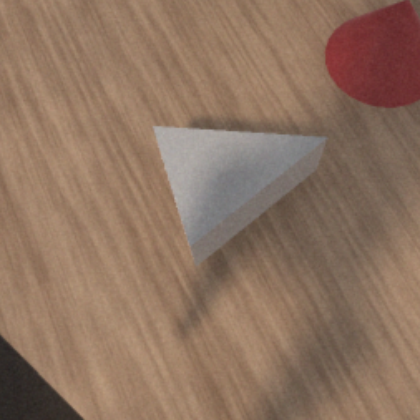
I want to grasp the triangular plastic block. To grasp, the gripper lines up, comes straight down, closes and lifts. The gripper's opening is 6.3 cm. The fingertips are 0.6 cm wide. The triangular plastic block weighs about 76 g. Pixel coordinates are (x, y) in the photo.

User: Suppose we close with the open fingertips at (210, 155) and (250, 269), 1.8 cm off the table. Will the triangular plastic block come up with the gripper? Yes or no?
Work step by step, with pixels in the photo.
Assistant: Way in: a finger hits the triangular plastic block at (213, 137).
Answer: No
